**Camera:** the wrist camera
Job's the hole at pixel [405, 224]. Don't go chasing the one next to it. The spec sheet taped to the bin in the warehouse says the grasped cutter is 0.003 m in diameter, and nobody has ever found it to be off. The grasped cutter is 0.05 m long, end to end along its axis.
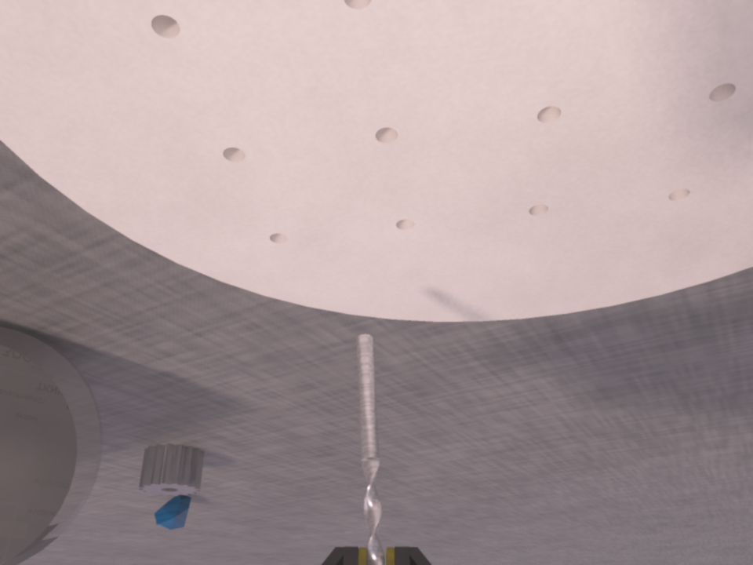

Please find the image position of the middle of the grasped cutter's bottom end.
(364, 337)
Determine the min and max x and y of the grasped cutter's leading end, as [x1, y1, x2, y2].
[356, 333, 372, 340]
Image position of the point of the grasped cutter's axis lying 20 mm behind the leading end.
(369, 445)
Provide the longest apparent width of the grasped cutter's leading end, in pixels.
17
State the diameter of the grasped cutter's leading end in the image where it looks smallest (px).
7
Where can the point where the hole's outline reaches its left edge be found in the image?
(396, 225)
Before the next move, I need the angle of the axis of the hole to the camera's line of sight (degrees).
55.5
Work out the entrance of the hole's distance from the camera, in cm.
11.9 cm
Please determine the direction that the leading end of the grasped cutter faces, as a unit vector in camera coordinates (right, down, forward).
[-0.05, -0.86, 0.51]
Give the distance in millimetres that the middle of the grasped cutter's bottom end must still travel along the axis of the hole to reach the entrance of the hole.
19.0 mm
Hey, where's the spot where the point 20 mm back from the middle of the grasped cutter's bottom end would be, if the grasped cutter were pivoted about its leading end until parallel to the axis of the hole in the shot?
(366, 446)
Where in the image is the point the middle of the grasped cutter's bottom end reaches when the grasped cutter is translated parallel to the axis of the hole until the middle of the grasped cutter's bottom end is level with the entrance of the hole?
(363, 249)
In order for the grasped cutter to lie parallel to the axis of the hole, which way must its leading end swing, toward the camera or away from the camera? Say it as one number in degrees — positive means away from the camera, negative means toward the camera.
-1.2
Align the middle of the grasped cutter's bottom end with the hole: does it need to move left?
No
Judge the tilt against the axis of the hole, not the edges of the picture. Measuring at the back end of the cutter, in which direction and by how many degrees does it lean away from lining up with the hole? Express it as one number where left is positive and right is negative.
-1.7°
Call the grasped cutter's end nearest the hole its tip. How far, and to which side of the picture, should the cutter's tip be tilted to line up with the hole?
1.7° to the right
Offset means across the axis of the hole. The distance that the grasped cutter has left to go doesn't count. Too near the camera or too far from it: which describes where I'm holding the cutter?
Too far from it.
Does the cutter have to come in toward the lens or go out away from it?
in
